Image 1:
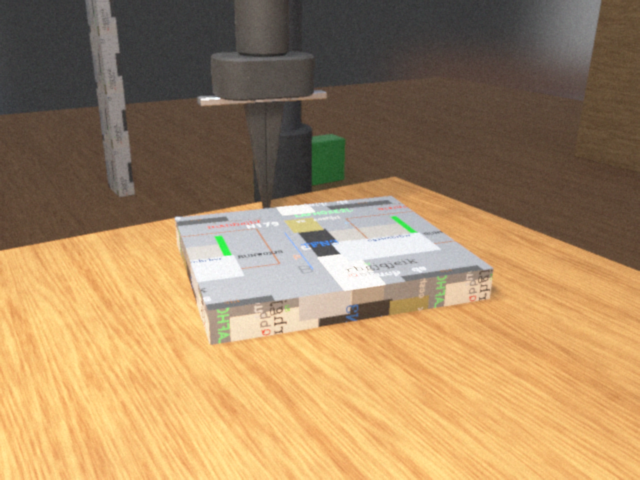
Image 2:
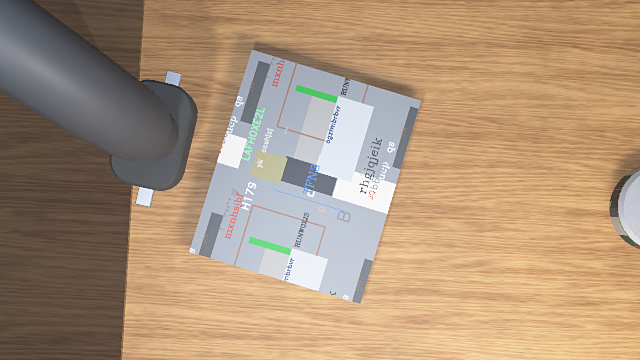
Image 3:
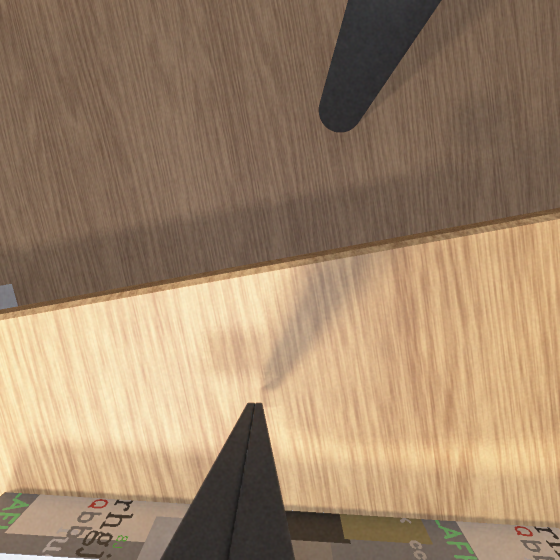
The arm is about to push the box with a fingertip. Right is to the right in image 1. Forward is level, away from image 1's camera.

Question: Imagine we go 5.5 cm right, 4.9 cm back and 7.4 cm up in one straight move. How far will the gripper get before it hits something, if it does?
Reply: All the way
